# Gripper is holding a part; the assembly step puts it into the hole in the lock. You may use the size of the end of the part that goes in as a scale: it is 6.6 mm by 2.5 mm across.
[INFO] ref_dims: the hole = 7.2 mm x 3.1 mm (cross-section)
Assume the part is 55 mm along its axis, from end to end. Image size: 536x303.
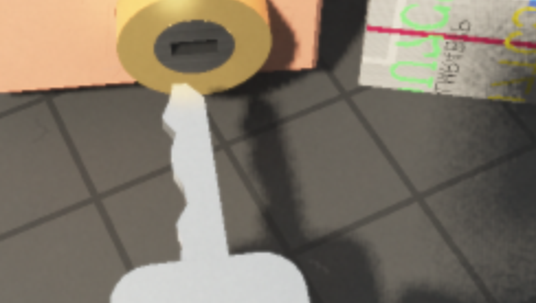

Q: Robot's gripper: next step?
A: Swing the part's back end 3° left and 2° away from the camera, pivoting on its leading end. Move the part 2.7 mm right. Then push it straight in.
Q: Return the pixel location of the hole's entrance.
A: [194, 47]
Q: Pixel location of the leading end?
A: [179, 89]
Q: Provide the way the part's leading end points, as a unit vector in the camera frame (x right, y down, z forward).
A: [-0.13, -0.79, 0.60]
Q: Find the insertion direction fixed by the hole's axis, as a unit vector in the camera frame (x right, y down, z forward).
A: [-0.08, -0.82, 0.57]
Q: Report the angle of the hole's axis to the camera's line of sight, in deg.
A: 49°
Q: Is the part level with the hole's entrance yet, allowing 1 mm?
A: no
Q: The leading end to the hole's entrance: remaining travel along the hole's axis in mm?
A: 7.7 mm
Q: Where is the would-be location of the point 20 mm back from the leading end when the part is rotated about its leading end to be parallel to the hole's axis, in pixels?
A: [187, 203]
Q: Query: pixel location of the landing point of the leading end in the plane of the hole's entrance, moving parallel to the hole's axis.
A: [177, 50]
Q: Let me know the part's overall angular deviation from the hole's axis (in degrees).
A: 4°
